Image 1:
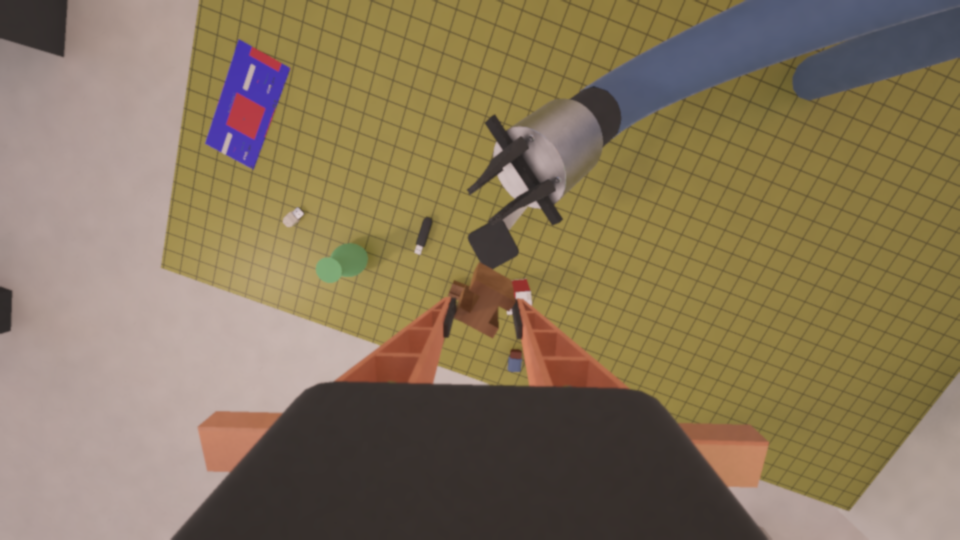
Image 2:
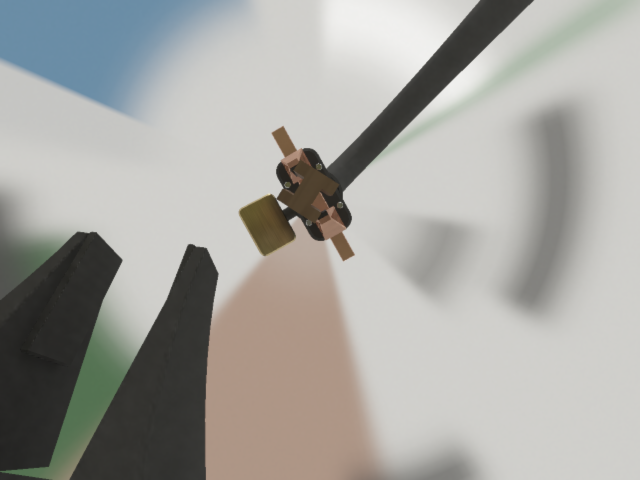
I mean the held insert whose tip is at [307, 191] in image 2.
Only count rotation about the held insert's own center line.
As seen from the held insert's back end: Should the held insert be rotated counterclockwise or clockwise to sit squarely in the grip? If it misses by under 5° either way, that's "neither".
Counterclockwise
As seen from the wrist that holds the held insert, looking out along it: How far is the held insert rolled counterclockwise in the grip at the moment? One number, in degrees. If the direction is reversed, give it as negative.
-28
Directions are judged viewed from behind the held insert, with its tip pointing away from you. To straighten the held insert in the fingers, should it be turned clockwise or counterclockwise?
Counterclockwise
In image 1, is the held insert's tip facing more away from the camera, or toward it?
Away
